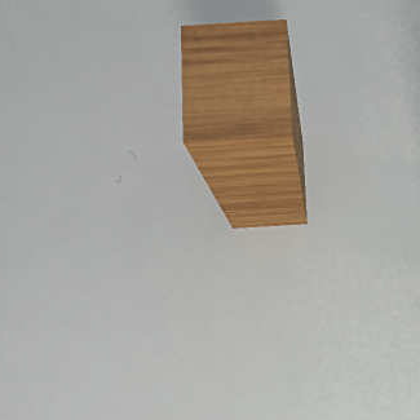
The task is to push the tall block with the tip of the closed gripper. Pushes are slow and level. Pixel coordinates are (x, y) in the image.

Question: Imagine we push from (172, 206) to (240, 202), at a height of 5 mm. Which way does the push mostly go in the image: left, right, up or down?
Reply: right

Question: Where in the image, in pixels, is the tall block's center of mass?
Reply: (254, 141)

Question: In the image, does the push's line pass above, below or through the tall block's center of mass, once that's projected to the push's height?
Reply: Below it

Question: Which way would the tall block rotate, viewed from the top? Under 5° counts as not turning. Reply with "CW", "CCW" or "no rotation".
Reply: CCW
